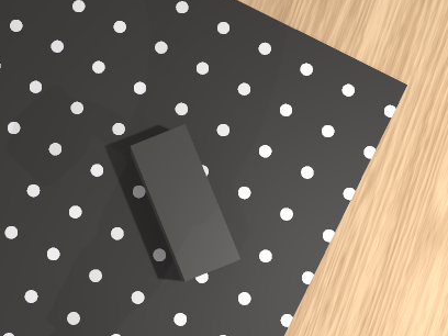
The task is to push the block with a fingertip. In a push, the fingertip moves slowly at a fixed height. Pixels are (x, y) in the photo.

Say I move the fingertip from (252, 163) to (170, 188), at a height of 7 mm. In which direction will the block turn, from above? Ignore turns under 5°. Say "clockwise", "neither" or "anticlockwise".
anticlockwise
